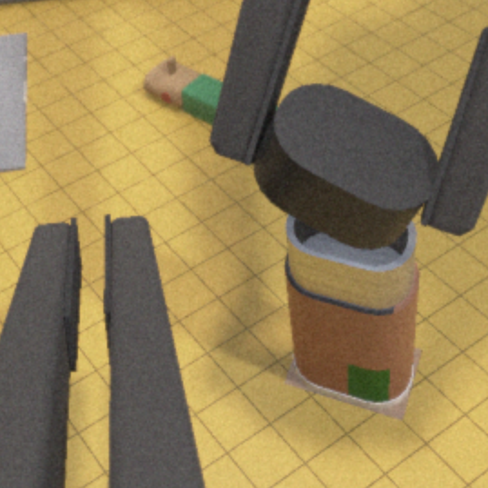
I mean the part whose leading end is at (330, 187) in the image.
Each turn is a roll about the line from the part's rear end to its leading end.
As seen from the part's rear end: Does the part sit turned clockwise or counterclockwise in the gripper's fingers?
Clockwise
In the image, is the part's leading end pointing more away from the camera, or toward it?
Away
